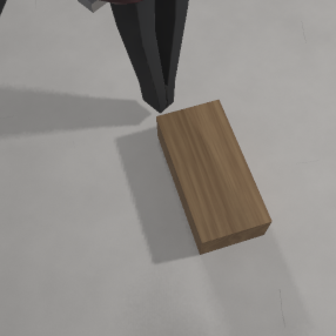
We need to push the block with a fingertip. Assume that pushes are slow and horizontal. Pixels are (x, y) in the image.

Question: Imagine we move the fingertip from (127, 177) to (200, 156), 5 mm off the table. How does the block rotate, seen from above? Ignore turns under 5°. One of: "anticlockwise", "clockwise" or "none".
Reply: clockwise
